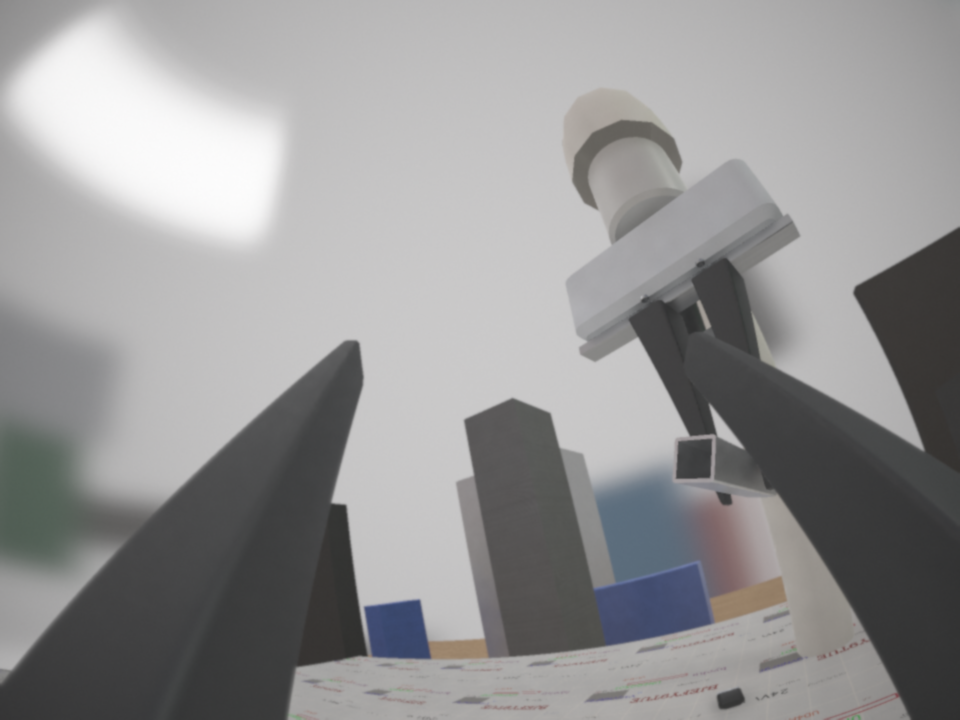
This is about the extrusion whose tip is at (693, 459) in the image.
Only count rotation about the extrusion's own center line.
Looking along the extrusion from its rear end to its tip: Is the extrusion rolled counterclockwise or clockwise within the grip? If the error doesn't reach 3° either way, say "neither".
counterclockwise
